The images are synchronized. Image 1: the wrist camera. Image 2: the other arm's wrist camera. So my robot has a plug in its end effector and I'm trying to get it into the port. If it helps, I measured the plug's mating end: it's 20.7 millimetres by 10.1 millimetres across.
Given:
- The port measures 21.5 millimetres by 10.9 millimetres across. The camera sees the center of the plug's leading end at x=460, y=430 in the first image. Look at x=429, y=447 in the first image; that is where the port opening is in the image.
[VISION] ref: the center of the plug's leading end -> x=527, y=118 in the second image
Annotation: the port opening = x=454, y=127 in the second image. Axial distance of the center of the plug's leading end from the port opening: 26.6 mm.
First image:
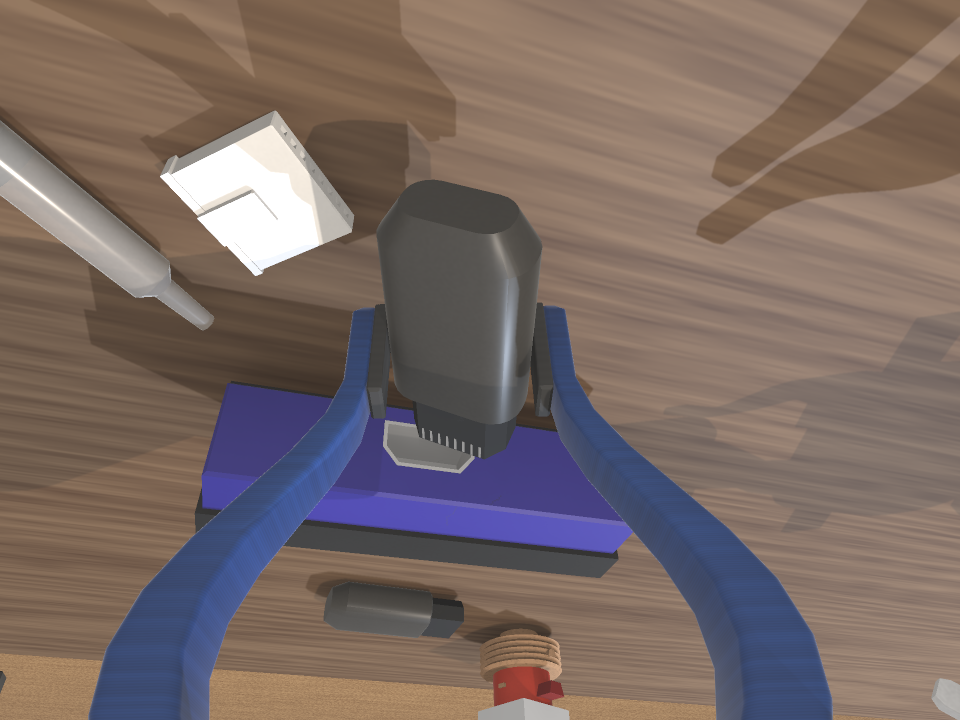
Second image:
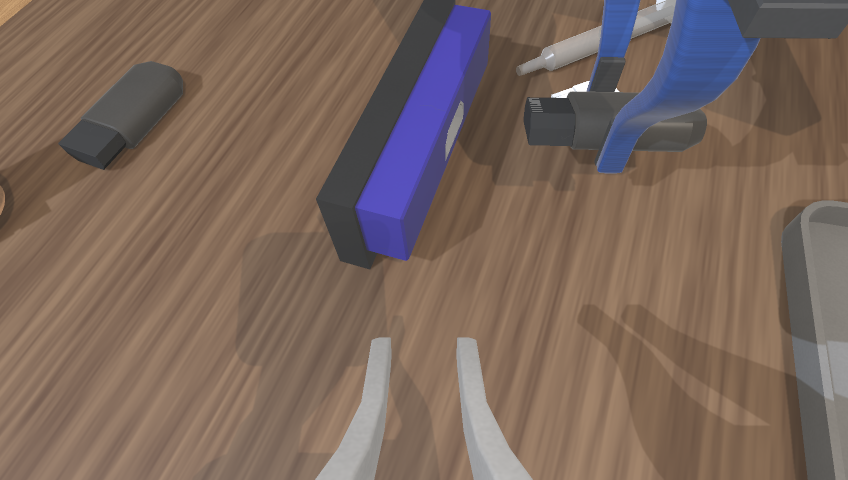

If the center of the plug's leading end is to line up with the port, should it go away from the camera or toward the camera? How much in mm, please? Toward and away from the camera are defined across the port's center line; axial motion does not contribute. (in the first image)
away, 12.0 mm
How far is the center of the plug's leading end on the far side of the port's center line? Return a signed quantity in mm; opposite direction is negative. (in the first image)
-12.0
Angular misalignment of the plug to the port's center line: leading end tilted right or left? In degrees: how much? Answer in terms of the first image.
right, 15°
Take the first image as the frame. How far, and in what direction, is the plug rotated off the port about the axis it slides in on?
23 degrees clockwise
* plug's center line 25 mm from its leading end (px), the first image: x=459, y=349
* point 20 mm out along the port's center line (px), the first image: x=448, y=399
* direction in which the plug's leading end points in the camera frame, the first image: [-0.01, 0.67, 0.74]
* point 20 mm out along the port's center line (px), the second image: x=505, y=138
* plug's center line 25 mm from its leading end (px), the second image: x=600, y=120
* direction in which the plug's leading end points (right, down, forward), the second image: [-1.00, -0.04, 0.06]
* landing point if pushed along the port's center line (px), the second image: x=453, y=103
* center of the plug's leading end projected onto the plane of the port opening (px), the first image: x=432, y=493
